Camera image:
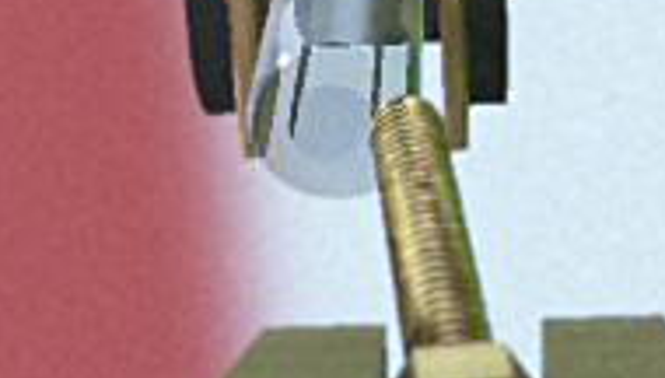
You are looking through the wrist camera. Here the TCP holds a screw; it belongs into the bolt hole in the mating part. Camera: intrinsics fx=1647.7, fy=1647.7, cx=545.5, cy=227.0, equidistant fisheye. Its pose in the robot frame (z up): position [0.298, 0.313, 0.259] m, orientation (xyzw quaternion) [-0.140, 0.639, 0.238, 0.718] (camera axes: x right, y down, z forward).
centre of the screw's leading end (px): x=406, y=125
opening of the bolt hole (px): x=333, y=125
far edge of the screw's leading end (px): x=403, y=158
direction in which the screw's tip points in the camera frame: [-0.16, -0.50, 0.85]
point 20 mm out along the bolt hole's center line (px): x=315, y=285
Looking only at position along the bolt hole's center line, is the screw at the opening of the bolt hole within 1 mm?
yes
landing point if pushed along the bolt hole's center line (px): x=406, y=123
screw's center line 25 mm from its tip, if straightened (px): x=400, y=335
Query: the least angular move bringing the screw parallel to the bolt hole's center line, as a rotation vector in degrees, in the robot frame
[0, 5, 1]
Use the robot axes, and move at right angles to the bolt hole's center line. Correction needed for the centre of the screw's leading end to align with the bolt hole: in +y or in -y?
-y
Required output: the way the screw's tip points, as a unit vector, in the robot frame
[0.97, -0.02, 0.23]
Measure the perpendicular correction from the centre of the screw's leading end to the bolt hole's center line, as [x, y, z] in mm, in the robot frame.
[-0.6, -0.8, 4.8]
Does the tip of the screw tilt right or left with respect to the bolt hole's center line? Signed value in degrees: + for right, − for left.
-6
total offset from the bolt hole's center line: 5 mm
